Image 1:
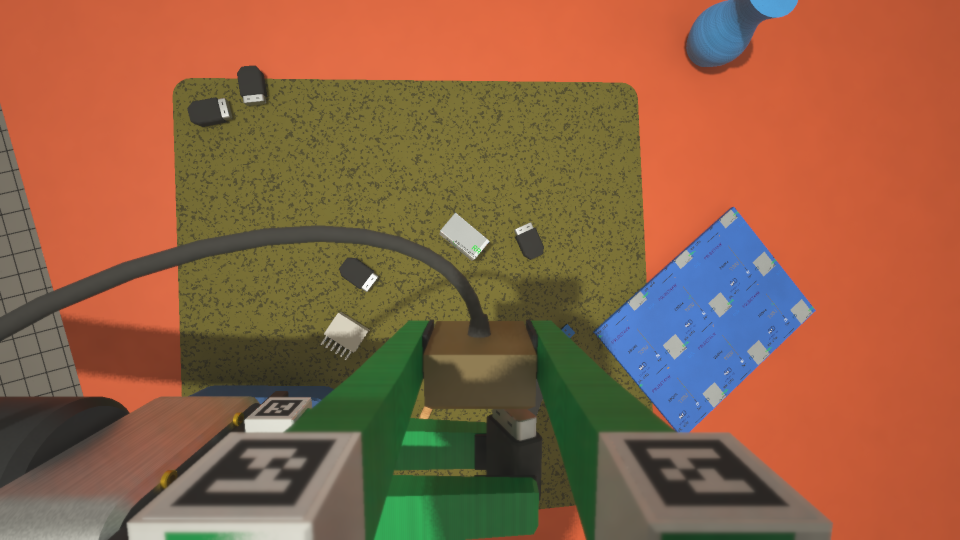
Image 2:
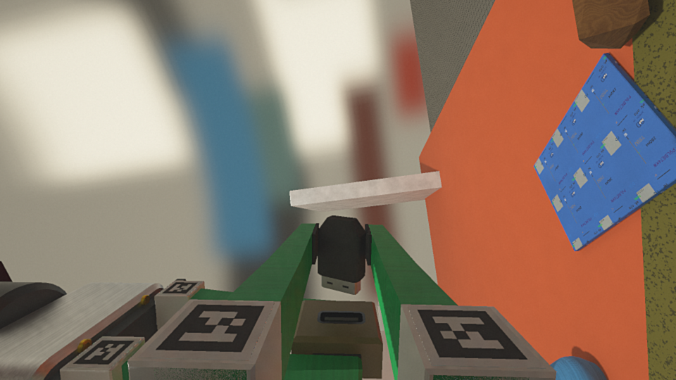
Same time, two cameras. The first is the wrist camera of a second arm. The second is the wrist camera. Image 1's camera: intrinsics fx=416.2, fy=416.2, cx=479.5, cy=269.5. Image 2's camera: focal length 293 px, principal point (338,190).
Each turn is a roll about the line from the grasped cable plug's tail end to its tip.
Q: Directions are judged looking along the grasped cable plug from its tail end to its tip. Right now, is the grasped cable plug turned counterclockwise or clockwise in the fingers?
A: clockwise

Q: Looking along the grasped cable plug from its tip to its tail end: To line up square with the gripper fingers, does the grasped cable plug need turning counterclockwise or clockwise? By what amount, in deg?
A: 25 degrees clockwise

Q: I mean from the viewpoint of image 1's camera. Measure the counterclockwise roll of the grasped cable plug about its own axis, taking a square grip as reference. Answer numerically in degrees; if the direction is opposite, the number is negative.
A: 25
